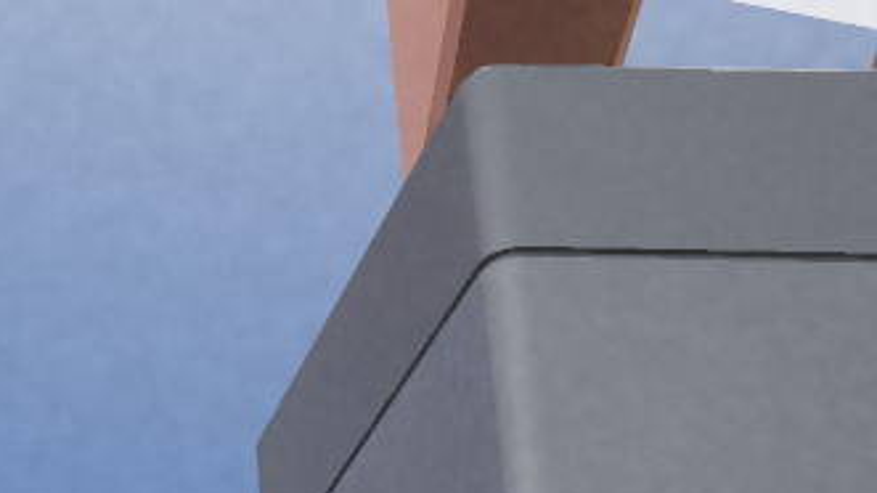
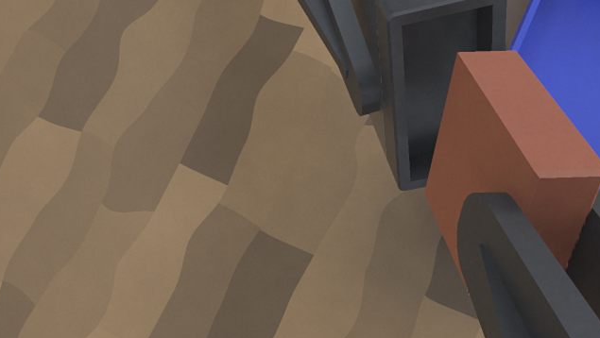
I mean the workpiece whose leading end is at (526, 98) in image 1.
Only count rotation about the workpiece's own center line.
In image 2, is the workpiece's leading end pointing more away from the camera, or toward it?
Away
